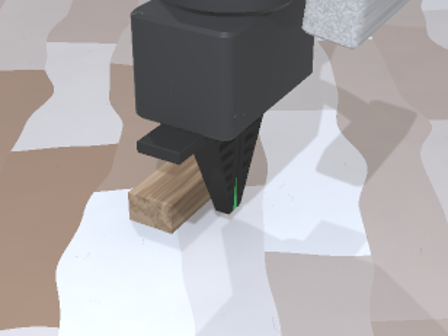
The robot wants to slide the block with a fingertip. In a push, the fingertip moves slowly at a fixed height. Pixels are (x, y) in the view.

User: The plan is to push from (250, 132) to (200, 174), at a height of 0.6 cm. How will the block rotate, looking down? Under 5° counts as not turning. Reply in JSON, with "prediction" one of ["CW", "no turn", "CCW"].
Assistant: {"prediction": "no turn"}
